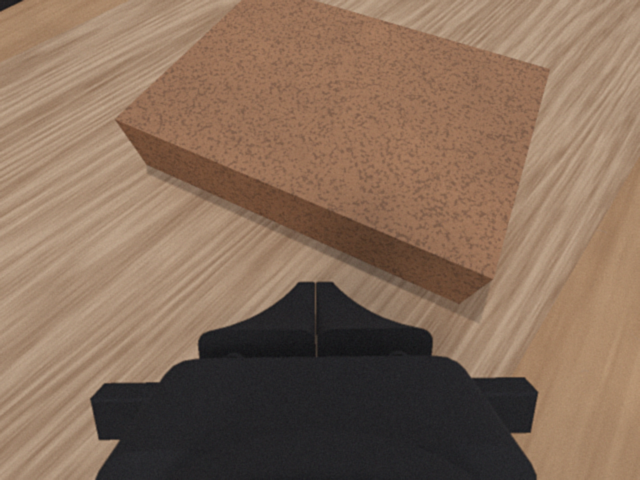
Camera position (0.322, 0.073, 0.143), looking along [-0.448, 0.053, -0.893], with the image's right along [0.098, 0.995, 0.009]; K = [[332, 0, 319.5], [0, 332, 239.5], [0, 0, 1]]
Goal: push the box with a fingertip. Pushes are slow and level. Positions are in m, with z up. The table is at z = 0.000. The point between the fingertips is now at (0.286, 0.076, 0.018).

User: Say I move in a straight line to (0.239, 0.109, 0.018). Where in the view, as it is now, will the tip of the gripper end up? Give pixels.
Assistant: (378, 195)

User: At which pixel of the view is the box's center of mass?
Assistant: (342, 118)

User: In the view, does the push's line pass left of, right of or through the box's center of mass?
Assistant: Right of it

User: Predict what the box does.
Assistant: It slides, and turns counterclockwise by about 10° (seen from above).
